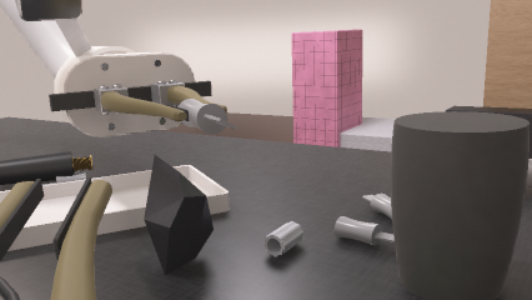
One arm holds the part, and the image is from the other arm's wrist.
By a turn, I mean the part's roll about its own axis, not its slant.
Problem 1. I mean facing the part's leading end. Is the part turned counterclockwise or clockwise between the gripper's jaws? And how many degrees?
Clockwise, 30°
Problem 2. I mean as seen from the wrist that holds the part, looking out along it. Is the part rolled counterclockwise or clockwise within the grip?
Counterclockwise
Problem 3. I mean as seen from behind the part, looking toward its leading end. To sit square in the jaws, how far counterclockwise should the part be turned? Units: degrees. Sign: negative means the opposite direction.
-30
